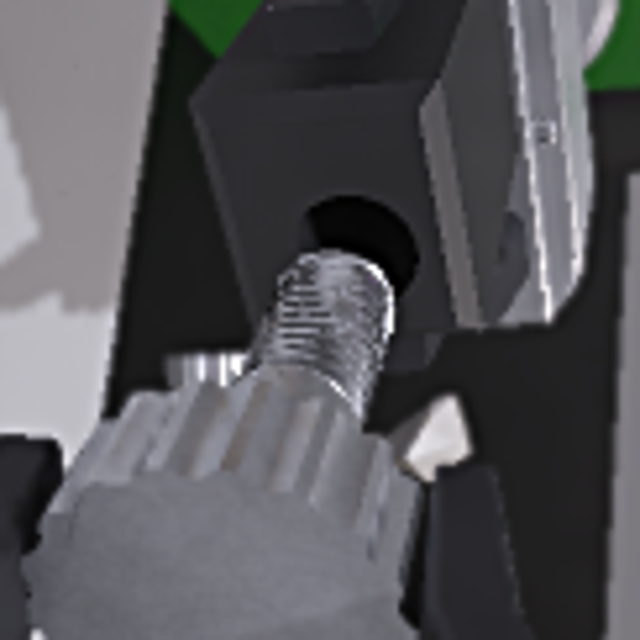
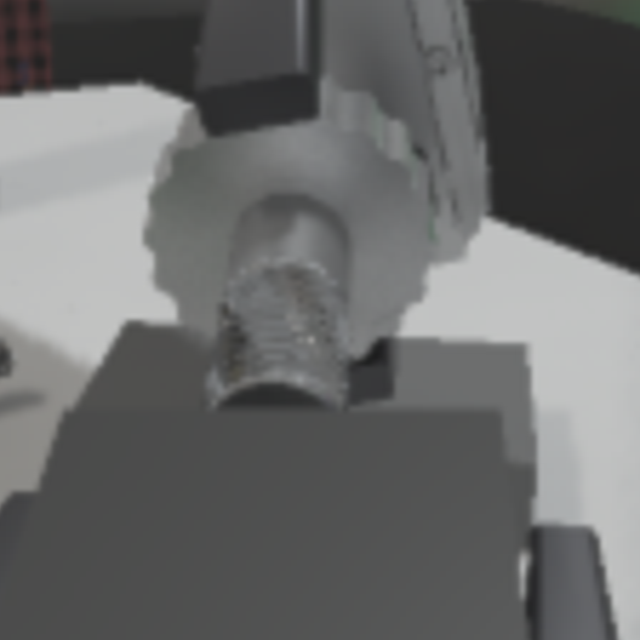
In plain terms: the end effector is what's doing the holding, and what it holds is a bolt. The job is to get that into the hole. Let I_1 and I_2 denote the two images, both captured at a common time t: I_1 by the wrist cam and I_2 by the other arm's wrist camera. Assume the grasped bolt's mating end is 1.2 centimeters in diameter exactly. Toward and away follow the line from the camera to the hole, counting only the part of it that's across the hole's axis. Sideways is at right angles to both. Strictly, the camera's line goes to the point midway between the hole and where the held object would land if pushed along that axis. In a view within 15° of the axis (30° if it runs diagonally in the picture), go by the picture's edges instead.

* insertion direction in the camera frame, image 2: [0.13, 0.56, -0.82]
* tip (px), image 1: [337, 299]
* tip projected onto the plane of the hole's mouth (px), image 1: [357, 247]
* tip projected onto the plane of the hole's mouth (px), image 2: [265, 520]
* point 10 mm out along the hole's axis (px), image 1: [337, 301]
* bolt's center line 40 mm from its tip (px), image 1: [234, 579]
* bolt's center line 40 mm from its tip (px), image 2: [294, 221]
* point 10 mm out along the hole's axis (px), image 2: [265, 447]
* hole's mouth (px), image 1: [355, 253]
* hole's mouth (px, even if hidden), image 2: [256, 523]
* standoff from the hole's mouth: 10.7 mm
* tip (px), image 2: [274, 439]
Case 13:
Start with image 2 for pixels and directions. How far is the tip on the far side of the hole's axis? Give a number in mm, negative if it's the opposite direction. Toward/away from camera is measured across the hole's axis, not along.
-0.4
